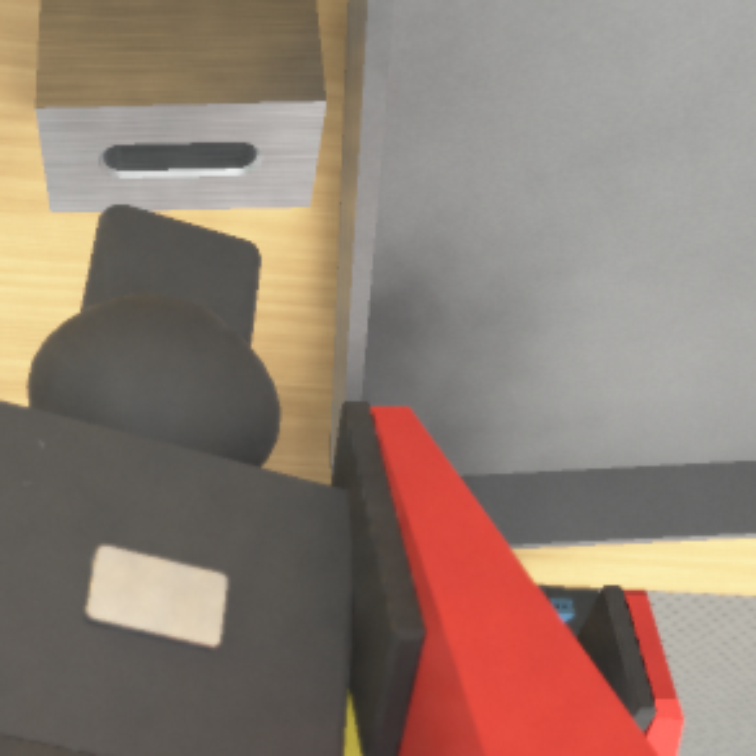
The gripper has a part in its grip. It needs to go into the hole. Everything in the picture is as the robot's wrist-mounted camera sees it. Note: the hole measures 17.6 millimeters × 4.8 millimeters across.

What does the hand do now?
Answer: Tilt the part's back end 9 deg right, pivoting on its tip. Twist it 18 deg counterclockwise, as seen from its back end. Move the part 8.3 mm away from the camera. Then guide it straight in.
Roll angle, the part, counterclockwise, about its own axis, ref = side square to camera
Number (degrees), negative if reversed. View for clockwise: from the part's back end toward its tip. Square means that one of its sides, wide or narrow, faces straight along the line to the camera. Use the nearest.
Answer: -13
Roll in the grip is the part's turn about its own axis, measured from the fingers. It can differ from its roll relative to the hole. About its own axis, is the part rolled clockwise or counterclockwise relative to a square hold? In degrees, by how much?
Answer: Clockwise, 16 deg
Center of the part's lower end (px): (181, 233)
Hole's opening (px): (180, 160)
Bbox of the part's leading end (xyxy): [103, 204, 258, 262]
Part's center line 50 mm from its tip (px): (104, 719)
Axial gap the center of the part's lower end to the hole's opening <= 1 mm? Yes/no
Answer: No
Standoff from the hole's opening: 16.3 mm
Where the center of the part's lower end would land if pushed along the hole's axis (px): (178, 111)
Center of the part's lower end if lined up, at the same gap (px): (183, 279)
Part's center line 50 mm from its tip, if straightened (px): (194, 724)
